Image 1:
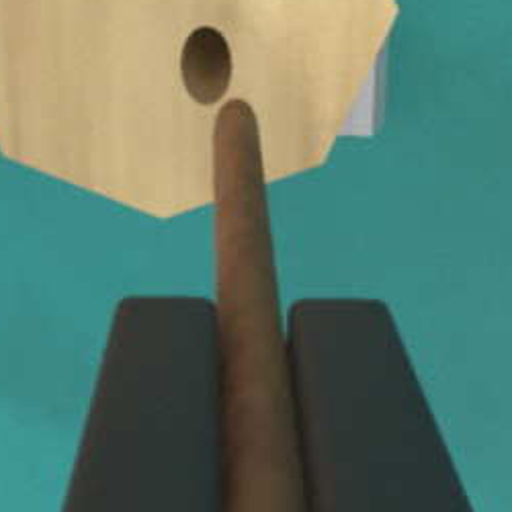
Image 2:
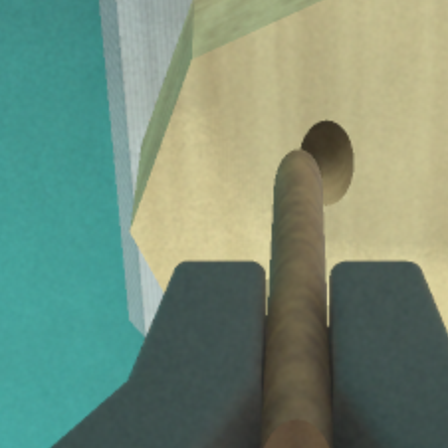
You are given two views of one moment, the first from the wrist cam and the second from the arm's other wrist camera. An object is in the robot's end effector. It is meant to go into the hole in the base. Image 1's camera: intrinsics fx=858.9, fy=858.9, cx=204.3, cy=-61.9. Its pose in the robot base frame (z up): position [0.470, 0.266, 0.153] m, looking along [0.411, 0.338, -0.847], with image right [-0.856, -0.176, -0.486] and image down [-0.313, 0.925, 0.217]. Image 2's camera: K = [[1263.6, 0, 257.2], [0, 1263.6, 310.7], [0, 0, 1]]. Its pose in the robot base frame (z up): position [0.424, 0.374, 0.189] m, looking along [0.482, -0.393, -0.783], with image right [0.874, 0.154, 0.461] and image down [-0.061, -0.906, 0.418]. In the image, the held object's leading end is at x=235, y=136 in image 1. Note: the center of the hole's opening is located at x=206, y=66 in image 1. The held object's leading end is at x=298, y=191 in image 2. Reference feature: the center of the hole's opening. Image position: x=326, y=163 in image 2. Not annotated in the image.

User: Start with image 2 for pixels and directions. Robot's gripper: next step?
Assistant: Swing the object's tail end 3° right and 3° away from the camera, pivoting on its tip. Shift the object 4 mm right and 4 mm away from the camera. Then push it straight in.

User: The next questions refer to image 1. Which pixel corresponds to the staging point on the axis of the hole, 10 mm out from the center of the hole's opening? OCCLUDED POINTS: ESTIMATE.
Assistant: x=202, y=94

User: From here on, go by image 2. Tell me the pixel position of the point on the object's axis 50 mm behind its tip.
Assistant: x=297, y=395

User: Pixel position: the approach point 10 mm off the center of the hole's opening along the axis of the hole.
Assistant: x=332, y=193

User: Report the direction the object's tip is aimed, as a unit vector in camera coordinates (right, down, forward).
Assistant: [0.03, -0.45, 0.89]

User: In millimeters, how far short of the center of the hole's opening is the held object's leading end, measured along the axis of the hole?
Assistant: 16 mm

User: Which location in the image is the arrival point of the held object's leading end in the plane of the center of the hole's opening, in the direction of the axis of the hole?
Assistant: x=291, y=144

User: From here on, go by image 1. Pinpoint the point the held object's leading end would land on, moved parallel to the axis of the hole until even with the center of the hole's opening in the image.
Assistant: x=238, y=86
